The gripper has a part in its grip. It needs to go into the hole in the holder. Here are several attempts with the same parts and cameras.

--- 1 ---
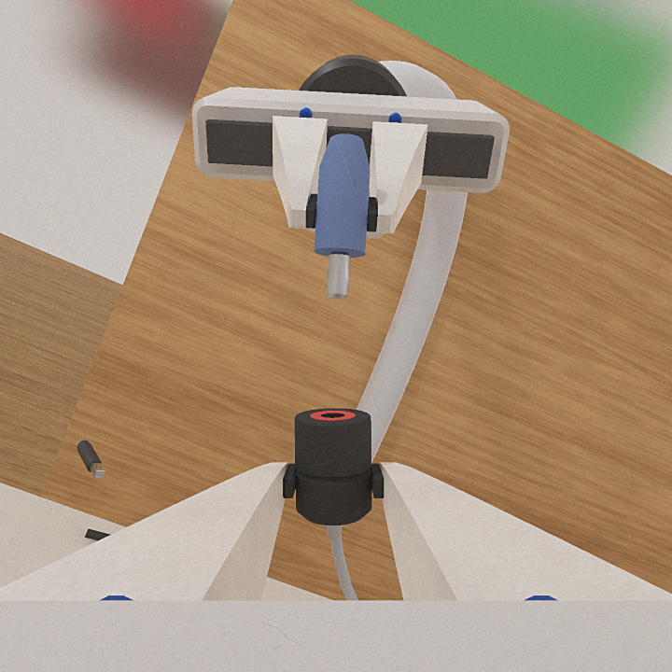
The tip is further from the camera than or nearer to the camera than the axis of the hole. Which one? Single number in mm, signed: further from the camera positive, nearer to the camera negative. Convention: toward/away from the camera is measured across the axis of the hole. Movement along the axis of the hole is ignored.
2.0

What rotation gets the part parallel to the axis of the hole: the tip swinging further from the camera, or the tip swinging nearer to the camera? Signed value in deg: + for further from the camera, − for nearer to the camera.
6.4

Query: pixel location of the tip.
(336, 298)

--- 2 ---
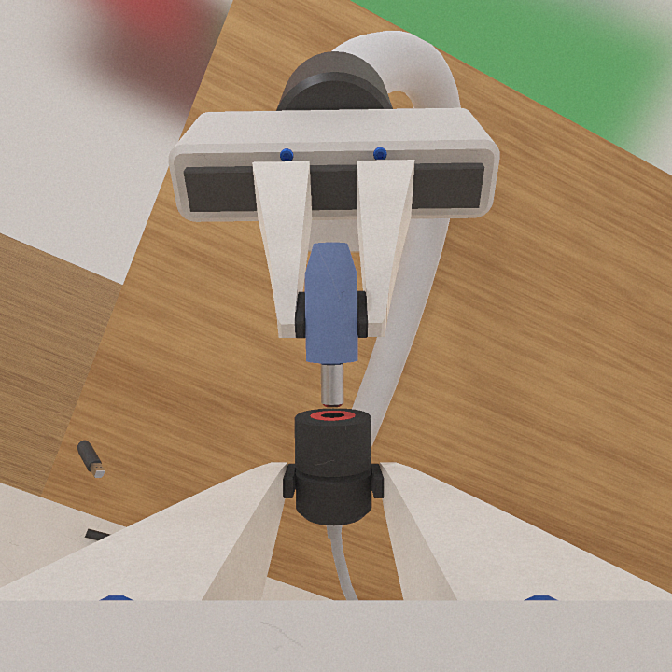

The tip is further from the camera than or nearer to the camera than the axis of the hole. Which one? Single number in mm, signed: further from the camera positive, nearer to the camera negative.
0.0

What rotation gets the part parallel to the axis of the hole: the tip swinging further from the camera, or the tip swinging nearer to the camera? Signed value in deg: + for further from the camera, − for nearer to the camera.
0.0

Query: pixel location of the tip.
(332, 406)
